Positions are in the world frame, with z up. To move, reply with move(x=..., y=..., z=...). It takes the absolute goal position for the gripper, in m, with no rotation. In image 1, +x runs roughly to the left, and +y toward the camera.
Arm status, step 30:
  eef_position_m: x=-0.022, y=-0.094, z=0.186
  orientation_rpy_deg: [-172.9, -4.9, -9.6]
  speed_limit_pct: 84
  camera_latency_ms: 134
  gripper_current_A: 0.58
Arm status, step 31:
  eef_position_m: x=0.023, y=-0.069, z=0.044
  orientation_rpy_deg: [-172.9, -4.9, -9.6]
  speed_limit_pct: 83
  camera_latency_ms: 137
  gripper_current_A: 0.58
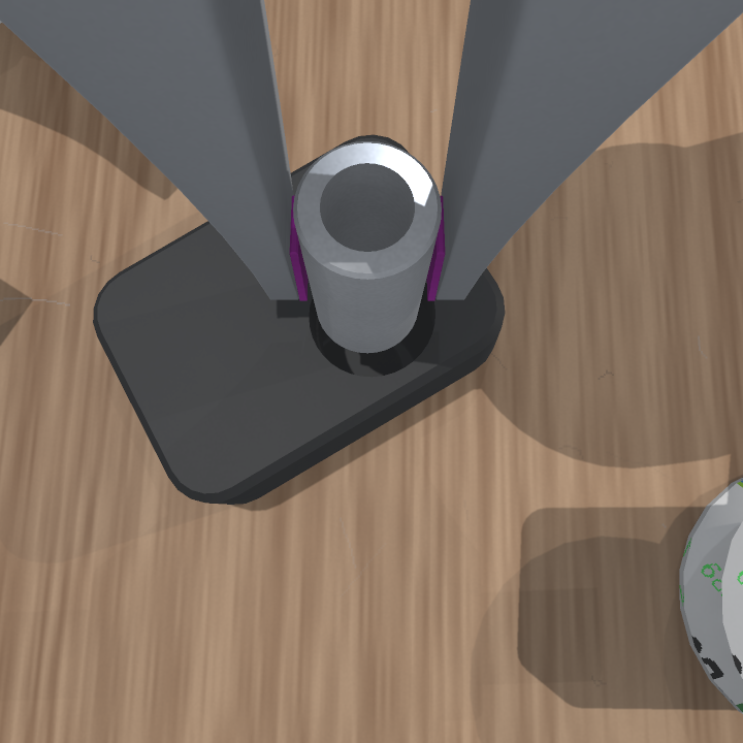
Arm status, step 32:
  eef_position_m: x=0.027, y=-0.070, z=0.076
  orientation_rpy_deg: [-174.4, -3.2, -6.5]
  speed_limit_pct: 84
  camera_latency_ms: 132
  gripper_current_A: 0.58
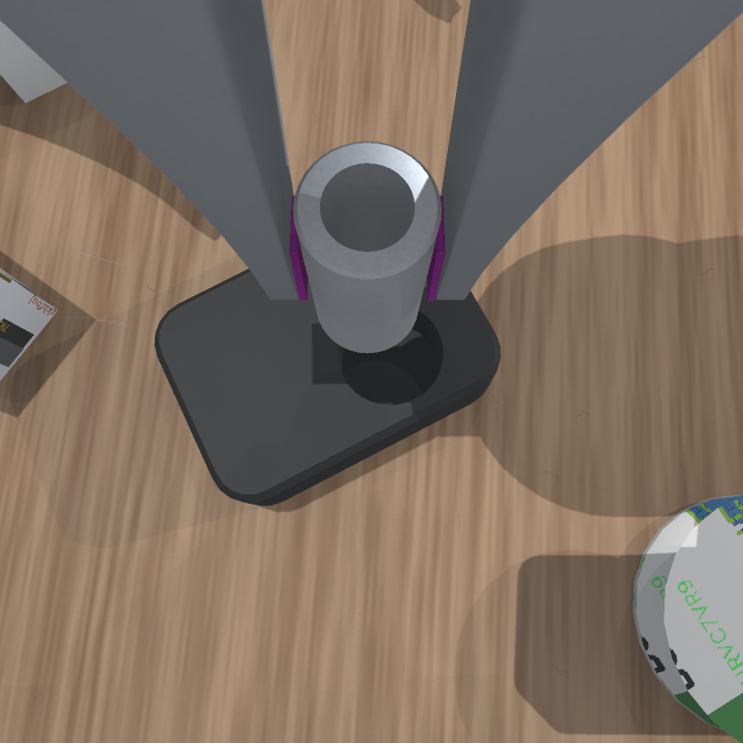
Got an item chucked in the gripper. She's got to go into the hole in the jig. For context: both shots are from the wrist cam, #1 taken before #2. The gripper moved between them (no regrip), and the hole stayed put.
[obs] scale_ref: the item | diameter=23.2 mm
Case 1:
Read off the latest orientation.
[-174.4, -3.2, -6.5]
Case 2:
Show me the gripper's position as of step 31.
x=0.023, y=-0.069, z=0.044
